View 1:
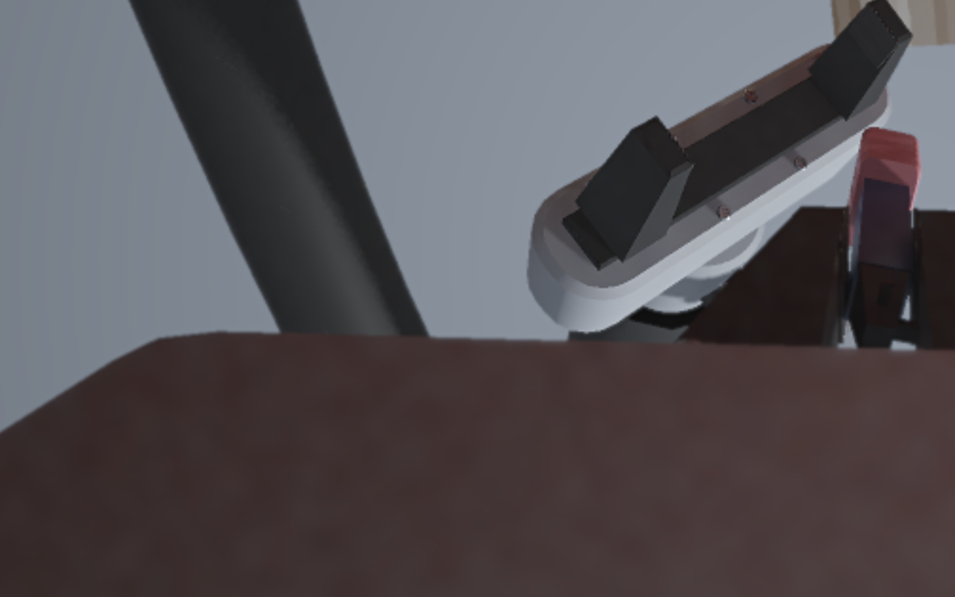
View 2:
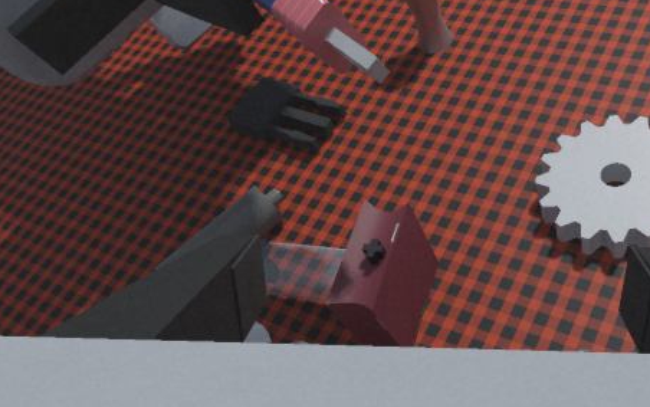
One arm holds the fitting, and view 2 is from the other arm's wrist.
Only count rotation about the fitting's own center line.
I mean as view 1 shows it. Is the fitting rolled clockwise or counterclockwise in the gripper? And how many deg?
10° clockwise
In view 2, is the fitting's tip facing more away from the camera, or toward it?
toward
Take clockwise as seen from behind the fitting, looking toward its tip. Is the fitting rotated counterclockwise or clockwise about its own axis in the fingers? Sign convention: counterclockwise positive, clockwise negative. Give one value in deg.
-10
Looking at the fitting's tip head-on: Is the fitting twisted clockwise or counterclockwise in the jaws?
counterclockwise
